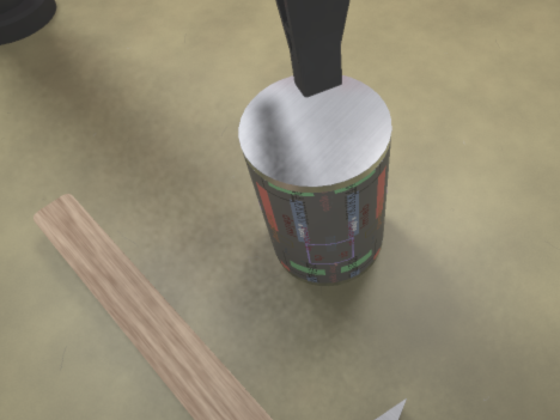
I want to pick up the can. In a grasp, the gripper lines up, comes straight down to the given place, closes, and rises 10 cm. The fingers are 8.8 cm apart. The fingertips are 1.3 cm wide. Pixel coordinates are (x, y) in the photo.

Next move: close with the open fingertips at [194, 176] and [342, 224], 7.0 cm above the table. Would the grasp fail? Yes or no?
Yes
